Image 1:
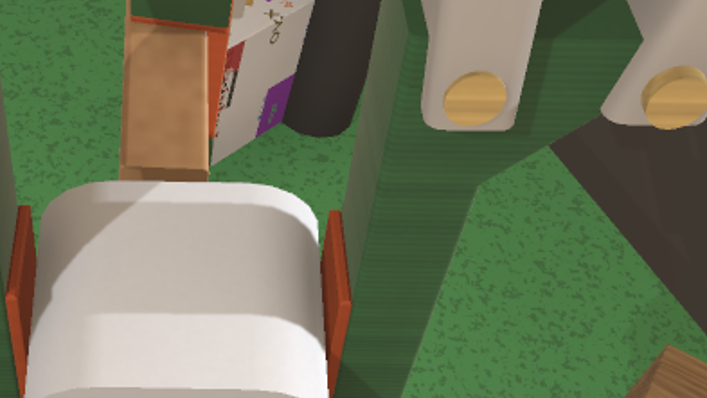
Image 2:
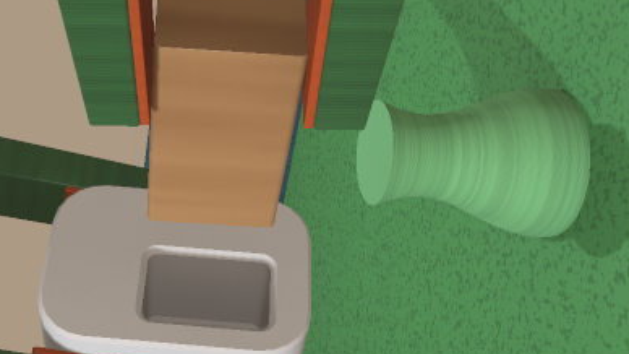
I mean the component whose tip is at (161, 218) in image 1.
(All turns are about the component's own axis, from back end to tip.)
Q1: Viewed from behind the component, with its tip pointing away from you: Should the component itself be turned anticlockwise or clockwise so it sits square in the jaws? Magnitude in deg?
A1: 0°
